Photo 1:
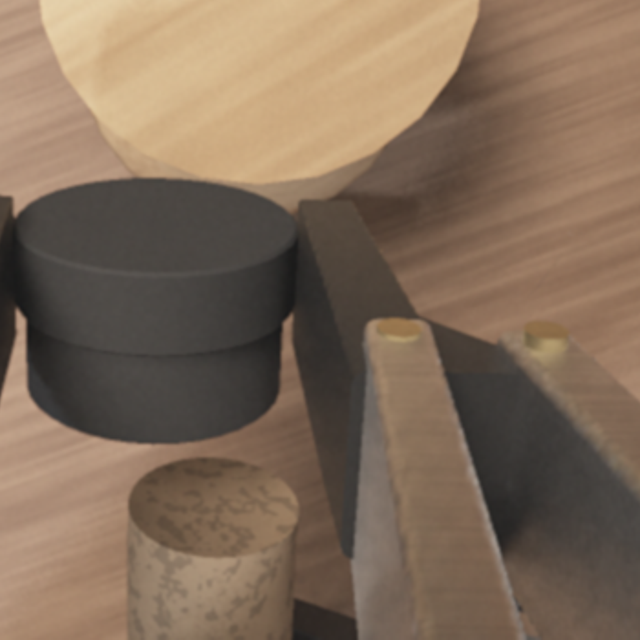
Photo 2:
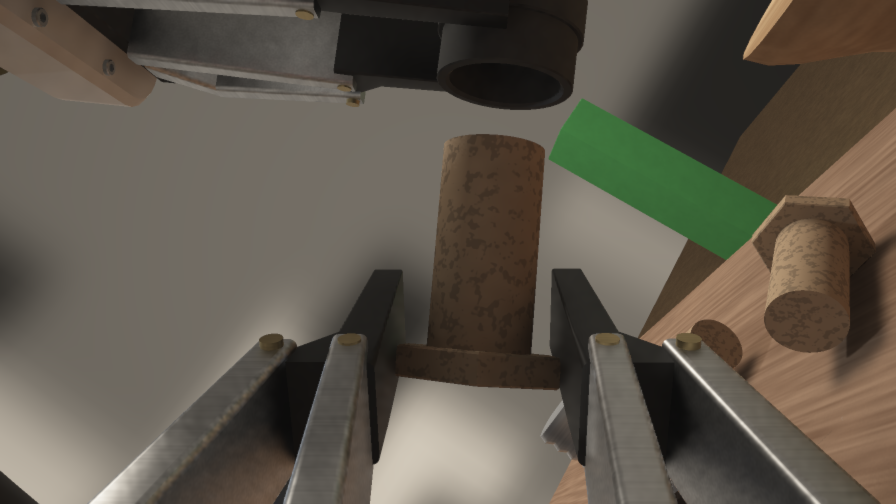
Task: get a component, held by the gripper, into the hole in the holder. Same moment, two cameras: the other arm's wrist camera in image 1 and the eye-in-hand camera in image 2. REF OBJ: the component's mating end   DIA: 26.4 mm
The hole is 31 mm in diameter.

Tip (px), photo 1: (213, 504)
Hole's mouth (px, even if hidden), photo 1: (153, 381)
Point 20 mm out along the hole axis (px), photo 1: (151, 498)
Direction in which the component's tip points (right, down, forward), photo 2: [0.08, -0.99, 0.12]
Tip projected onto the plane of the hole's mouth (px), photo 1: (216, 384)
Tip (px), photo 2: (494, 149)
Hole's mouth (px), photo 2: (504, 87)
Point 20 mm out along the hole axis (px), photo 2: (495, 156)

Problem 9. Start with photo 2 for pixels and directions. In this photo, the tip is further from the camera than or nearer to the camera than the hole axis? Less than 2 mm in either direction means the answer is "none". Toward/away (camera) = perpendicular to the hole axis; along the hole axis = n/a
Nearer

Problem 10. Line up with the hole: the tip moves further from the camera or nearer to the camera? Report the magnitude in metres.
Further, 0.0095 m
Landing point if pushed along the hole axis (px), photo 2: (503, 73)

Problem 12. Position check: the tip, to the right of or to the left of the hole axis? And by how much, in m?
Left, 0.0006 m

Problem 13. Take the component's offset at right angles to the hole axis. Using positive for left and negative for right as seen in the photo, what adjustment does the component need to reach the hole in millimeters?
-0.6 mm
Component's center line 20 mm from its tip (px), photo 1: (209, 610)
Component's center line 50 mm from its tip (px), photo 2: (479, 342)

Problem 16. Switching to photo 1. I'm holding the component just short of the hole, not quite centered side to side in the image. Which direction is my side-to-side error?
Rightward.

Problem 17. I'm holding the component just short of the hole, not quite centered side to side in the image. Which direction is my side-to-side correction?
Leftward.

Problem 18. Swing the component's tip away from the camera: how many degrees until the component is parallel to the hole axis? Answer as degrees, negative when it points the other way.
+2

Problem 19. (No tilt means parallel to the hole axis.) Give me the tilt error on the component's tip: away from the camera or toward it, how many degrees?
Toward the camera, 2°
